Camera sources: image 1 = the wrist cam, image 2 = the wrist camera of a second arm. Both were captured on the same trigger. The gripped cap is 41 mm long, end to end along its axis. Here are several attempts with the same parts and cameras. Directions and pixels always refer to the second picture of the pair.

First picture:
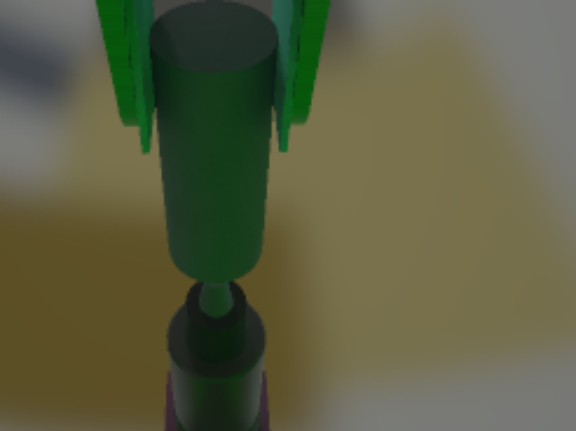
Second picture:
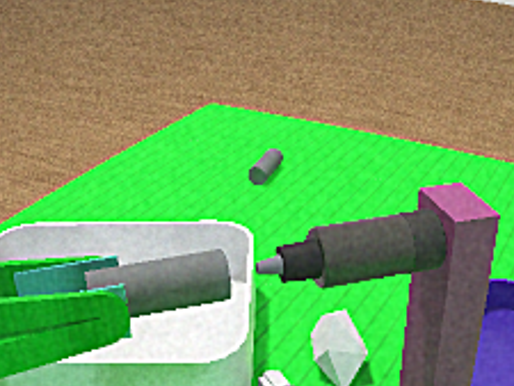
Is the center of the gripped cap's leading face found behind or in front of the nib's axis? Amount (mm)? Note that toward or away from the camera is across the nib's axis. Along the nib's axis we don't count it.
0.0 mm

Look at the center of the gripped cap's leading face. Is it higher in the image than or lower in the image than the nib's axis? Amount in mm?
0.0 mm

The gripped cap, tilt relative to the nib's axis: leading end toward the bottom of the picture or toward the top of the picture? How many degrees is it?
0°

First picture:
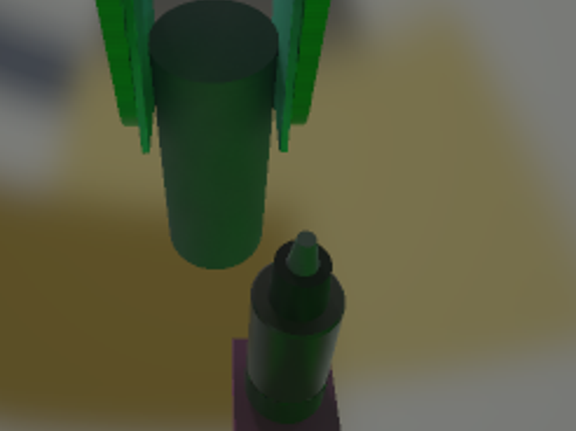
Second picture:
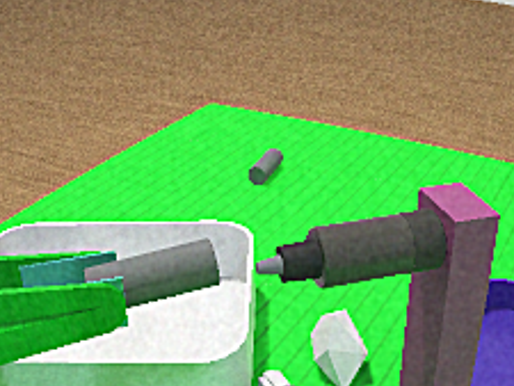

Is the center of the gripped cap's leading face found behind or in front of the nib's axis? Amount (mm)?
Behind, 17.1 mm

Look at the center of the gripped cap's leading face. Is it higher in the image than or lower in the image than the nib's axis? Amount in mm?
Higher, 4.6 mm

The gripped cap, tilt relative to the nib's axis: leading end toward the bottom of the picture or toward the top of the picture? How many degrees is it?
Up, 4°
